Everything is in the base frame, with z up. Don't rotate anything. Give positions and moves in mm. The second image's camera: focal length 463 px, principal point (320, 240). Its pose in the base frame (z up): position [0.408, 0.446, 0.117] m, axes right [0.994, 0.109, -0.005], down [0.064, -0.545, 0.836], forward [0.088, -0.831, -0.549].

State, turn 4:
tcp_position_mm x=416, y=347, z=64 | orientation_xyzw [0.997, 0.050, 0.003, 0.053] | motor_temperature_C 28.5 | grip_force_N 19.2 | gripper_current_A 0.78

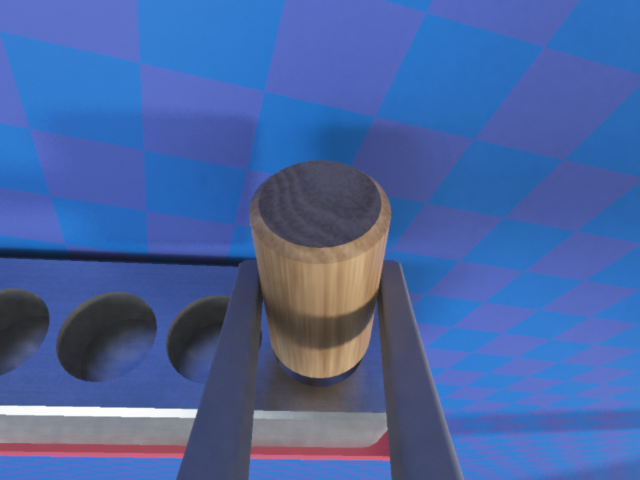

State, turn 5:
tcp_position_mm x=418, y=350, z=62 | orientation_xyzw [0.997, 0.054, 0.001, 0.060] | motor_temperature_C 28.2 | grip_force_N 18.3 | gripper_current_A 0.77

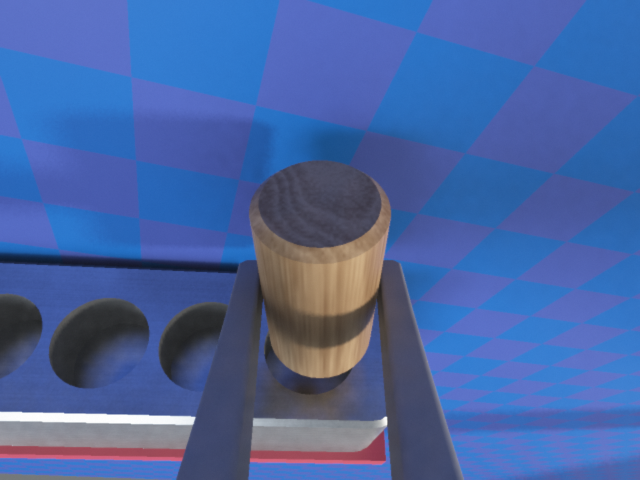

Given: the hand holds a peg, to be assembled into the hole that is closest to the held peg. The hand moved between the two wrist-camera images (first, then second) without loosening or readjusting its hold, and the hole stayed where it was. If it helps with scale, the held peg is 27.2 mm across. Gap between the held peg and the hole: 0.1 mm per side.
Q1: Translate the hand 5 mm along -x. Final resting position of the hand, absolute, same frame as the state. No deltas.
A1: x=413, y=350, z=62

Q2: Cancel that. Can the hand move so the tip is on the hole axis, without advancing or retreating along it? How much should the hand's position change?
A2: x=-2, y=0, z=-1

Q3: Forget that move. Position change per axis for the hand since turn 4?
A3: x=2, y=3, z=-2
